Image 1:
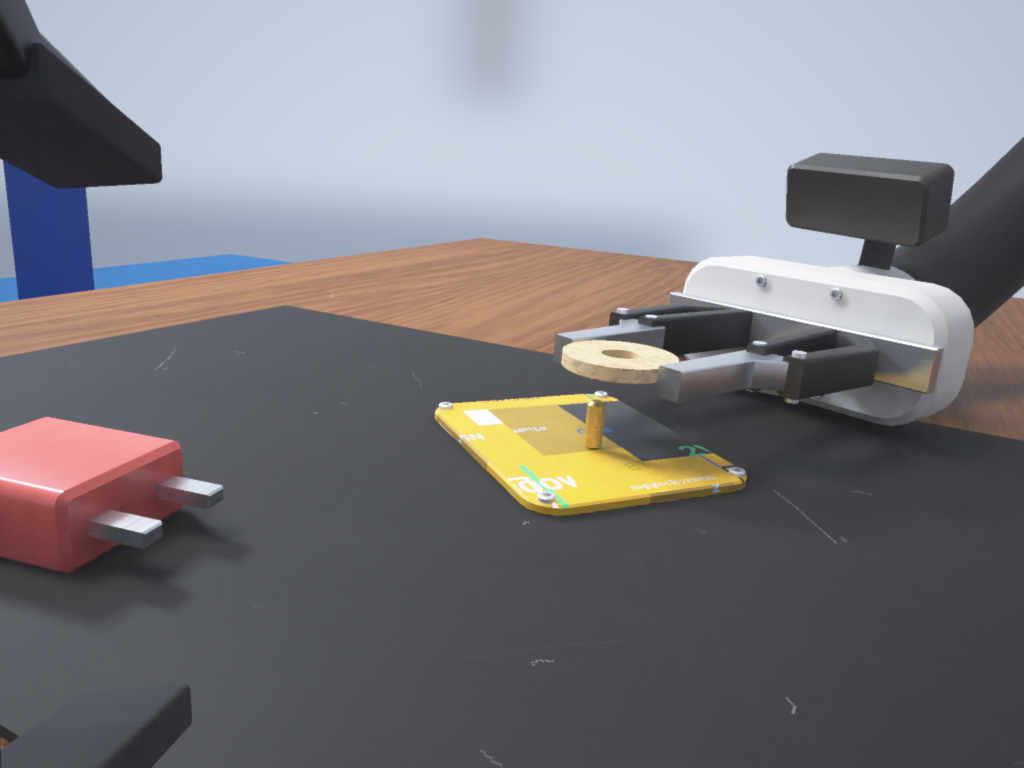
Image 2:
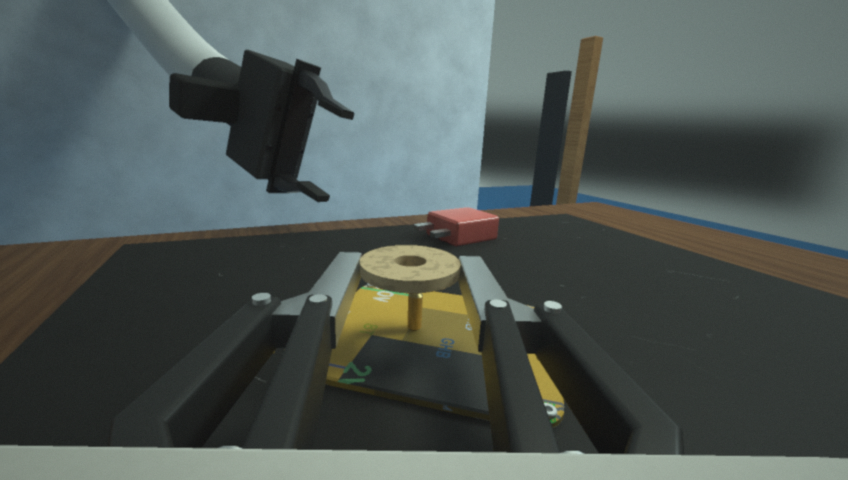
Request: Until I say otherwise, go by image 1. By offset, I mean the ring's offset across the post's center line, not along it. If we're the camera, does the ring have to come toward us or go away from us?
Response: toward us

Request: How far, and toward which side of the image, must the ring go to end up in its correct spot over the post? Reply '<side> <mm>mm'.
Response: left 6.1mm

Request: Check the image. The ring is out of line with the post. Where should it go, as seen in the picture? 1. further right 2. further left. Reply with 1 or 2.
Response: 2
